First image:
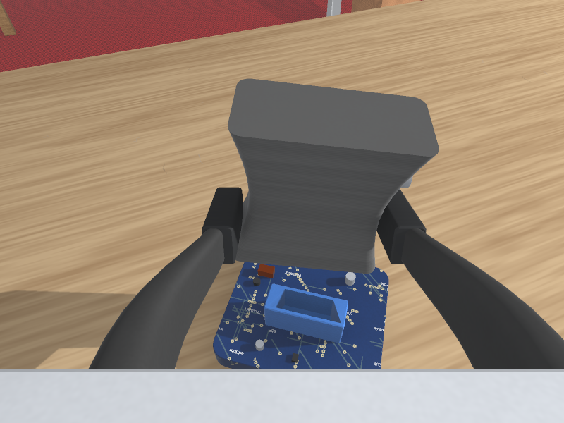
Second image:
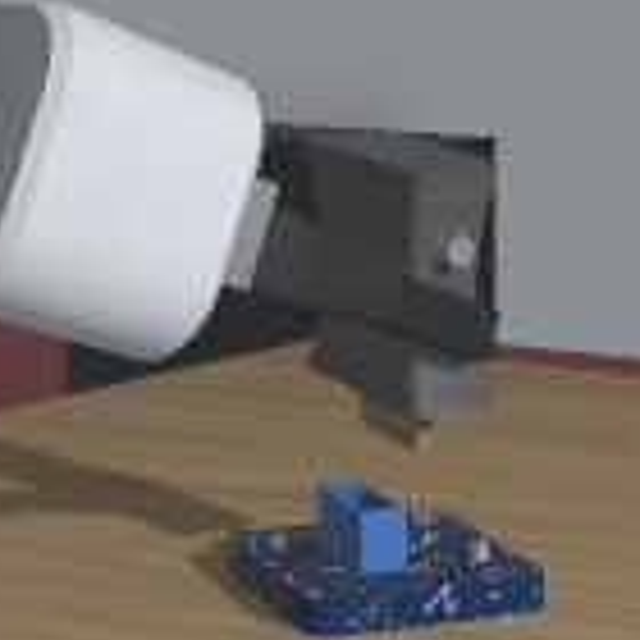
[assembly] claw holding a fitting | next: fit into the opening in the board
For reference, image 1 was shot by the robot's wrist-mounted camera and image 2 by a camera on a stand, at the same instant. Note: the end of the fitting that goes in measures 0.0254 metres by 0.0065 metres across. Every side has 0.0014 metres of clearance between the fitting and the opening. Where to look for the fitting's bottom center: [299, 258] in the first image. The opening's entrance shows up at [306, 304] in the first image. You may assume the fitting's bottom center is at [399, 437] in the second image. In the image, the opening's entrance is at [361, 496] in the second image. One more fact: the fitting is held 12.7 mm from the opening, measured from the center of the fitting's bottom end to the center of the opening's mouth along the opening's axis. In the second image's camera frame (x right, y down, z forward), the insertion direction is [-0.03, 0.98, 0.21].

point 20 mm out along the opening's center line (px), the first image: [308, 277]
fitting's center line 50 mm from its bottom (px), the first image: [319, 172]
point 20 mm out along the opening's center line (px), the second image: [360, 416]
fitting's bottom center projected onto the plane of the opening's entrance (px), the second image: [400, 487]
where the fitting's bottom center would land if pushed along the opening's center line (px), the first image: [298, 275]
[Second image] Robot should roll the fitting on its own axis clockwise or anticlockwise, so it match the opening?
clockwise
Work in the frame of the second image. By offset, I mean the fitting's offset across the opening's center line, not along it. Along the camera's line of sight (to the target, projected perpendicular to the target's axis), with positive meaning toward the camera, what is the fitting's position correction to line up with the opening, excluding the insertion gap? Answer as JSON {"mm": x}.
{"mm": 10.0}
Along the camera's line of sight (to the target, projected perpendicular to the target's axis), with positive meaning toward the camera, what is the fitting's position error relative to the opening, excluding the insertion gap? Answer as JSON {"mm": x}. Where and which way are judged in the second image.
{"mm": -10.0}
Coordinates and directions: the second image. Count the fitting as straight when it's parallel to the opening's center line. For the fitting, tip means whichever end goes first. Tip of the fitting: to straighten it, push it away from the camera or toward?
Toward
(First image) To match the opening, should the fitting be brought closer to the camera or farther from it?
Closer
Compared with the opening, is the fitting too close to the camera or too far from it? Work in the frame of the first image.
Too far
